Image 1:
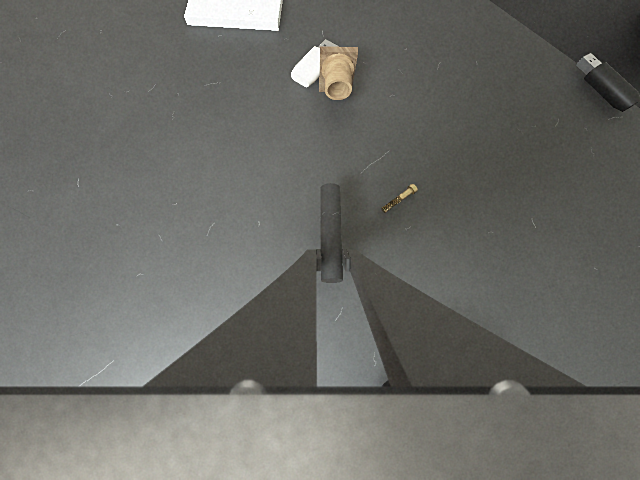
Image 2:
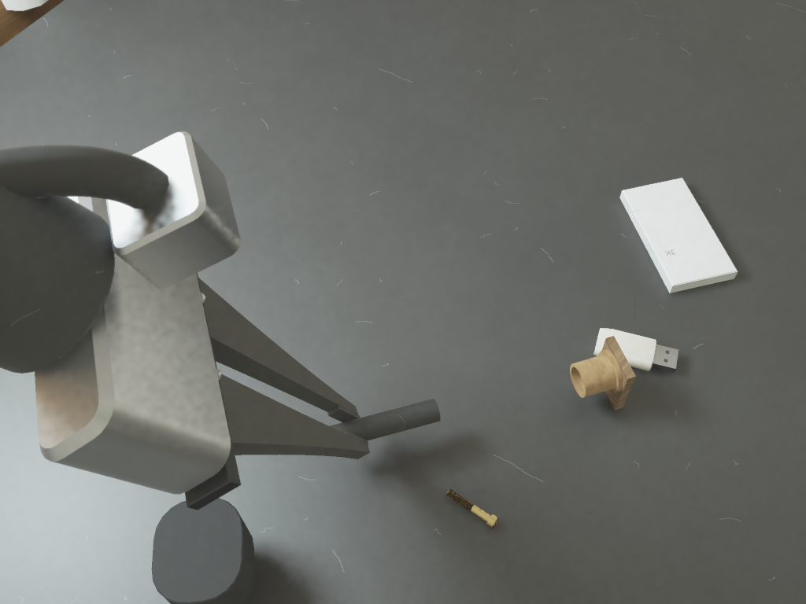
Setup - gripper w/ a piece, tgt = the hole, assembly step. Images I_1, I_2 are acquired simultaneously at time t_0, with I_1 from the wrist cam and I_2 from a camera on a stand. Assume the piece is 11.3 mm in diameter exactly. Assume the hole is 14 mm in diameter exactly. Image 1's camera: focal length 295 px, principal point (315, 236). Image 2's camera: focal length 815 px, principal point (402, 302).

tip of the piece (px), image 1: (330, 188)
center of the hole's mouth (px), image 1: (338, 90)
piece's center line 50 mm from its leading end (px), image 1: (331, 274)
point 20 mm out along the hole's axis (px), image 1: (339, 116)
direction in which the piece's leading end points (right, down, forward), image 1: [0.00, -0.93, 0.36]
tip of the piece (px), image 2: (436, 409)
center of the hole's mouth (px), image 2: (577, 380)
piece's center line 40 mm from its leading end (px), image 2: (355, 431)
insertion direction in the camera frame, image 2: [0.95, -0.27, 0.14]
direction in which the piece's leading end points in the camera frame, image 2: [0.96, -0.23, 0.19]
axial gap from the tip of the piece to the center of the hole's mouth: 70.1 mm
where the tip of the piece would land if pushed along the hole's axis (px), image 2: (572, 369)
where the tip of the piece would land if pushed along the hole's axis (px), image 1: (328, 89)

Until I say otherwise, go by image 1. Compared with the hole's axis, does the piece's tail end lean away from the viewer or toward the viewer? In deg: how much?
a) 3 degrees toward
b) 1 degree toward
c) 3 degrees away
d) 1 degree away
a

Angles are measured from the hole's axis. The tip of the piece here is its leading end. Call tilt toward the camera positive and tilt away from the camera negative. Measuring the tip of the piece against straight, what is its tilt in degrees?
-3°

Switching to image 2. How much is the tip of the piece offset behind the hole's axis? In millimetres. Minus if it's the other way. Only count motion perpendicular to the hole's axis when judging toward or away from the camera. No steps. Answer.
+2.5

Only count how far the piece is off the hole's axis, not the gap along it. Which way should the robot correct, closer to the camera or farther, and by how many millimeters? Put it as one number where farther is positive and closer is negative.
-2.5 mm
